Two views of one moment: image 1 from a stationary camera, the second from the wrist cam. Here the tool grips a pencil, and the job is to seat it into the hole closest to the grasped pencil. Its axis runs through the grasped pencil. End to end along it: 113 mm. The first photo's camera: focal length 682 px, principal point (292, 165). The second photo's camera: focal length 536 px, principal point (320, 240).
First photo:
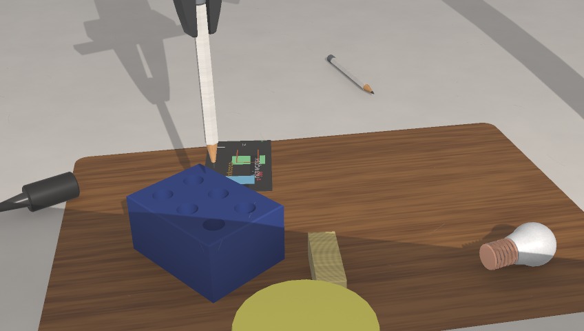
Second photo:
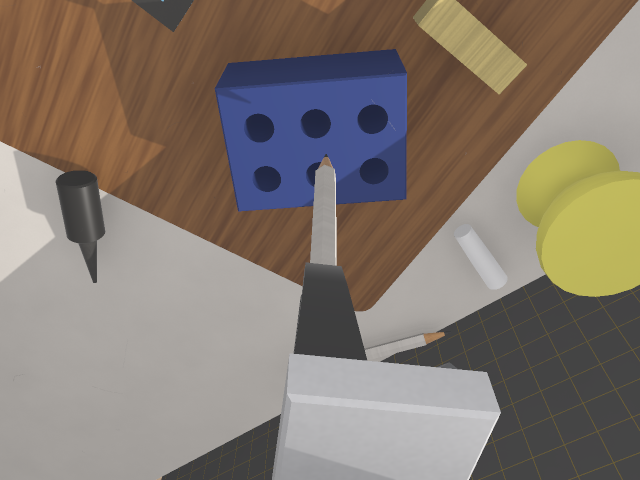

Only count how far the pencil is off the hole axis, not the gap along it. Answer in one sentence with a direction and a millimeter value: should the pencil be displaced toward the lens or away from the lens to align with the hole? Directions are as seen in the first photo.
It should be displaced 6.4 mm away from the lens.
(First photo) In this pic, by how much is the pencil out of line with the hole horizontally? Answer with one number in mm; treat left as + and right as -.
+1.5 mm
